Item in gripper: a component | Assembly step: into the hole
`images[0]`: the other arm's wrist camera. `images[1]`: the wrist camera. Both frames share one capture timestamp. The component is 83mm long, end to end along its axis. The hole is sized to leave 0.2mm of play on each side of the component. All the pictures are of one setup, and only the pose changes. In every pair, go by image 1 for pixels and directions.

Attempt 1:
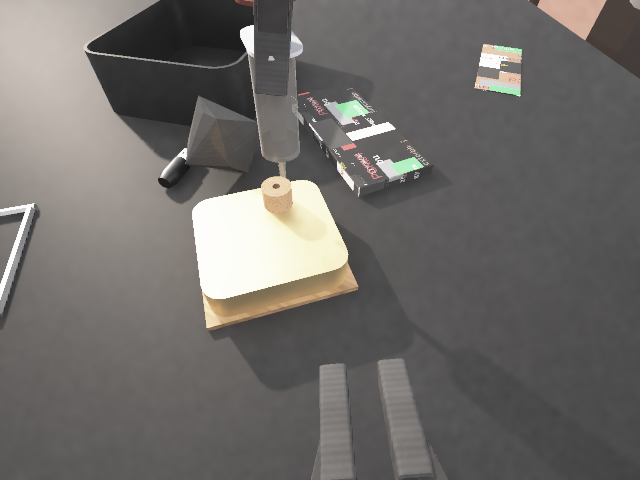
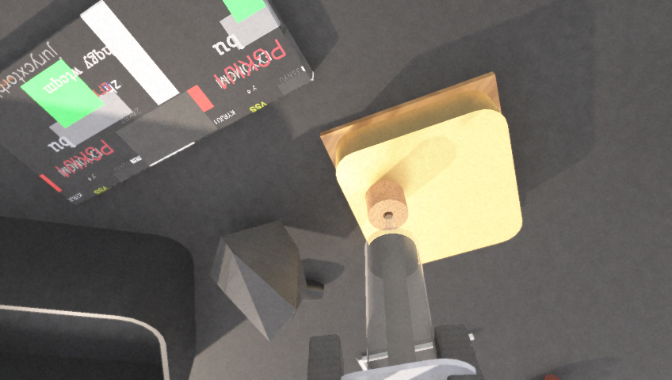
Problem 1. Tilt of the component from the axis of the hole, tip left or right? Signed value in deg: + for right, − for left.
0

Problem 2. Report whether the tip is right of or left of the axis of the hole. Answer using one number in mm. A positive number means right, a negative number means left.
4.2

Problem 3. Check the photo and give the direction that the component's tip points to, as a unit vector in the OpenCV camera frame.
[0.00, 0.69, 0.73]

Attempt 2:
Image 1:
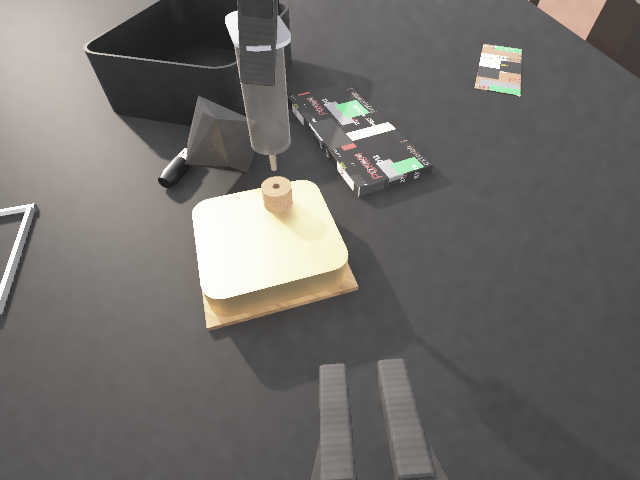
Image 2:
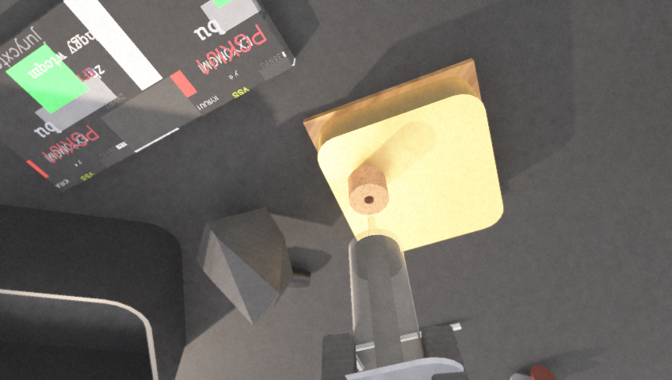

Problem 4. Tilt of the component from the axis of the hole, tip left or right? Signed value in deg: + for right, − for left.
0

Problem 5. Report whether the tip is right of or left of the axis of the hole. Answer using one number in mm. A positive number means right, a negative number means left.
0.0

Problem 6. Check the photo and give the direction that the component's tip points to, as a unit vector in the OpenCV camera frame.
[0.00, 0.64, 0.76]
